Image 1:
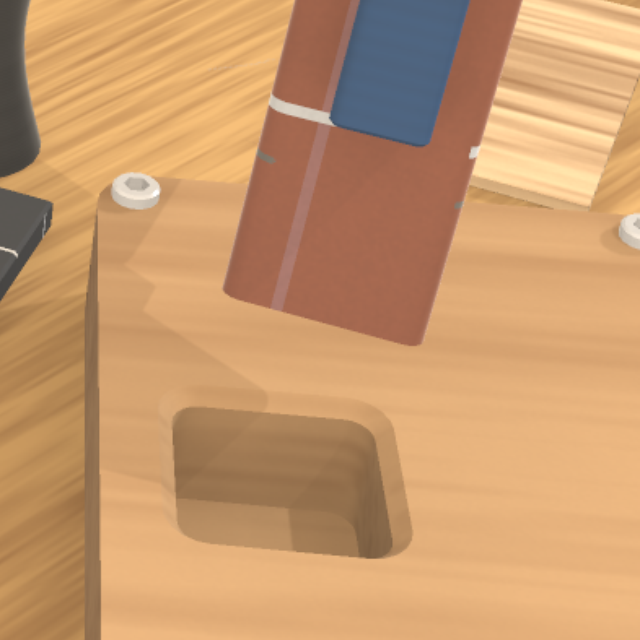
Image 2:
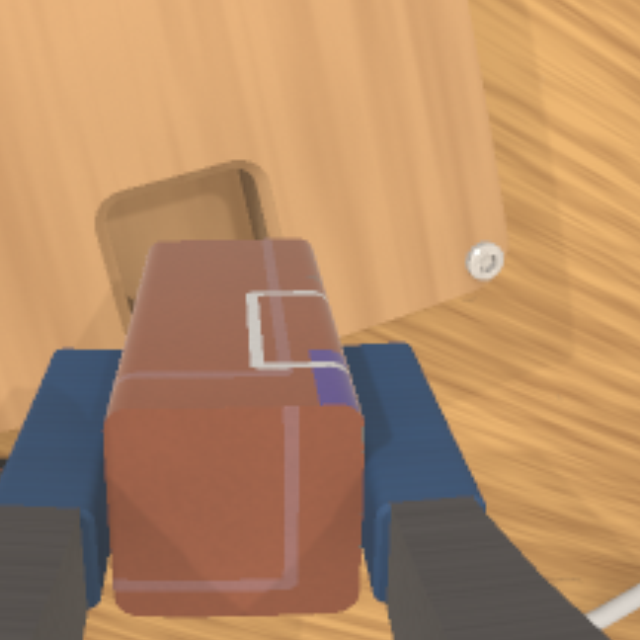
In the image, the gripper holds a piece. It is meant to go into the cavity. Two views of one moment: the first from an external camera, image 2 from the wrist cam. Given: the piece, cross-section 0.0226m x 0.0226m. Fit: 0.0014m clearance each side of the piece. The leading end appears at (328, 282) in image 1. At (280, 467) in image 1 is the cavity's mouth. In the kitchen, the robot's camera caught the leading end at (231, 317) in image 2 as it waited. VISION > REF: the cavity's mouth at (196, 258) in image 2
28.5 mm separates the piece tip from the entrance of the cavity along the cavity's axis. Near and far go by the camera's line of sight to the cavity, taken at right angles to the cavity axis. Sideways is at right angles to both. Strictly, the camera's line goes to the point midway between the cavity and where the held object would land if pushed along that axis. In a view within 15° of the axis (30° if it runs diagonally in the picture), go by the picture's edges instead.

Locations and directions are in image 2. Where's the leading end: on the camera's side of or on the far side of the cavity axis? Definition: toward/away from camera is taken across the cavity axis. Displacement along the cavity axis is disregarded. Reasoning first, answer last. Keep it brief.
Image 2: leading end at (231, 317), cavity at (196, 258)
Image 1: leading end at (328, 282), cavity at (280, 467)
Let g be the gap along the axis, d the offset away from image 2's camera, and s the offset to the right in image 2
s ≈ 0.4 mm
In image 2 it looks 9.6 mm out along the axis: 0.38 g + 0.92 d = 9.6
In image 1 it looks 22.0 mm out along the axis: 0.77 g - 0.26 d - 0.59 s = 22.0
Solving: g = 28.4 mm, d = -1.3 mm
Answer: camera's side
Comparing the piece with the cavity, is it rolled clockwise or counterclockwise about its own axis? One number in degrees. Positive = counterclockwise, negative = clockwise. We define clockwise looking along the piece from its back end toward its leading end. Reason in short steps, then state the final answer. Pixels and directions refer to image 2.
Across its leading end, its midline runs from (149, 318) to (313, 315)
Matched to the cavity, that would run from (152, 334) to (311, 299)
So it's rolled about 12° clockwise
Answer: -12
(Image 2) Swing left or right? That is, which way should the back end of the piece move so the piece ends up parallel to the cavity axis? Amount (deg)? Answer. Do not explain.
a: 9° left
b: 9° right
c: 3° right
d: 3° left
b
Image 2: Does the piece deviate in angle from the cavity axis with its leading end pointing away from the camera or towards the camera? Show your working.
Leading end at (231, 317)
50 mm back along its center line: (234, 492)
If it were straight, that would be at (342, 512)
The difference has a component of 60.3 px towards the camera
At about 8.19 px/mm, that's 60.3 / 8.19 = 7.4 mm
Its back end leans asin(7.4 / 50) = 9° that way, so its leading end points away from the camera
Answer: away
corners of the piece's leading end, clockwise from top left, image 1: (243, 221), (430, 270), (422, 349), (219, 295)
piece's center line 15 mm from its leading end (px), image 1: (360, 165)
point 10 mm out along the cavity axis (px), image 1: (292, 404)
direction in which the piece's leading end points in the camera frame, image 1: [-0.15, 0.92, 0.36]
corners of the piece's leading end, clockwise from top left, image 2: (146, 241), (313, 237), (313, 388), (152, 391)
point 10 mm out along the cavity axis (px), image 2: (208, 280)
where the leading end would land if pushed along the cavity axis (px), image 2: (194, 250)
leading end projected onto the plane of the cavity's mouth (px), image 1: (293, 468)
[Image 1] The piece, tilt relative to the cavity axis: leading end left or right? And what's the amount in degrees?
left, 4°
